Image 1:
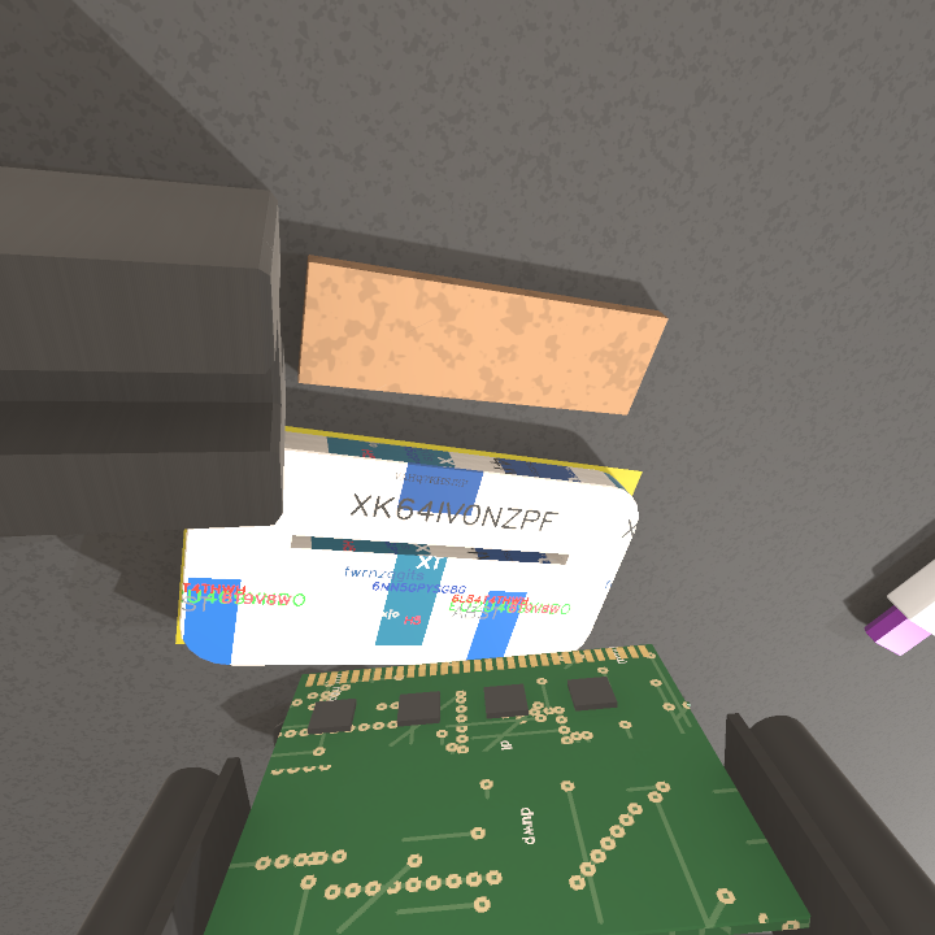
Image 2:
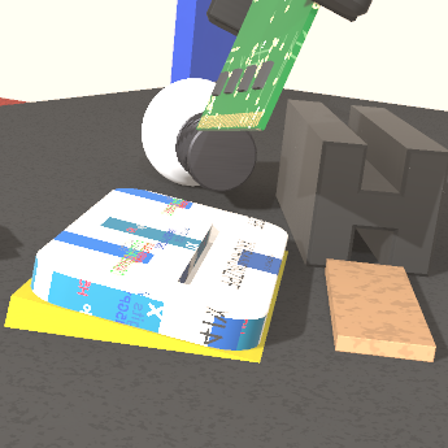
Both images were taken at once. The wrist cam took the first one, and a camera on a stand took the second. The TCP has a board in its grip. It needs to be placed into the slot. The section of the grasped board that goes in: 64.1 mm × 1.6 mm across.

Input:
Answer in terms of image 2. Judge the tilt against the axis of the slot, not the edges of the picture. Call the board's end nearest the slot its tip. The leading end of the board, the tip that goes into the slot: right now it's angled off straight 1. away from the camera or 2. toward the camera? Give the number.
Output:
2

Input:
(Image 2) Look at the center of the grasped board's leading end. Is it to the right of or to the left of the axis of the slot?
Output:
left

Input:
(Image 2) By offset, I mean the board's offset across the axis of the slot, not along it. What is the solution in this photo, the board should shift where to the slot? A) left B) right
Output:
B

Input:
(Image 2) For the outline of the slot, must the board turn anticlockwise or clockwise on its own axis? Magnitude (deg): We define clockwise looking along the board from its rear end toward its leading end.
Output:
18° clockwise

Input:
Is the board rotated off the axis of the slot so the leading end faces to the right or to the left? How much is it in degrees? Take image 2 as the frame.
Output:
11° left

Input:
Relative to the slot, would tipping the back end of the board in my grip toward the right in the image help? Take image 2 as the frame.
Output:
No

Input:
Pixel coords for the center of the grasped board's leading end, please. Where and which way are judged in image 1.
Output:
(477, 662)

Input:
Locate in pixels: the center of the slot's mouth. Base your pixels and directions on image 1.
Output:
(440, 551)

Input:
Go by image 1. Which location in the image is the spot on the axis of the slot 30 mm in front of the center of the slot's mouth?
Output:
(475, 646)

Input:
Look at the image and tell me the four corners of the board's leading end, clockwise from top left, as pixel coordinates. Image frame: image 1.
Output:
(308, 673), (645, 643), (645, 651), (309, 680)

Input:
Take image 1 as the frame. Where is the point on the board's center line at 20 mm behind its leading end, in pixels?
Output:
(484, 738)

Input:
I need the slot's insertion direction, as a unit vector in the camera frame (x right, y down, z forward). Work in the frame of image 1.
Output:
[-0.25, -0.47, 0.84]

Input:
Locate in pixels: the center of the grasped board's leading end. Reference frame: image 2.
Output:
(225, 130)

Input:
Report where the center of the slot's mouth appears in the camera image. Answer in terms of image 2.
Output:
(202, 250)

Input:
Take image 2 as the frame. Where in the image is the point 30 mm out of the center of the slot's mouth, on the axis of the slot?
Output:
(228, 141)

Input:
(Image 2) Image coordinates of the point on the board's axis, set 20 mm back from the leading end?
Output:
(258, 57)

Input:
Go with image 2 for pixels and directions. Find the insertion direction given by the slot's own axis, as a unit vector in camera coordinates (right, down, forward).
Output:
[-0.22, 0.91, 0.36]

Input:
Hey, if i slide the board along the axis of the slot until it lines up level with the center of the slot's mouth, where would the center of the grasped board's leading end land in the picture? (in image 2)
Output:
(197, 249)

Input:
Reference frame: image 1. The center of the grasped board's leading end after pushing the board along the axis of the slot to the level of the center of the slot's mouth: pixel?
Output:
(439, 556)
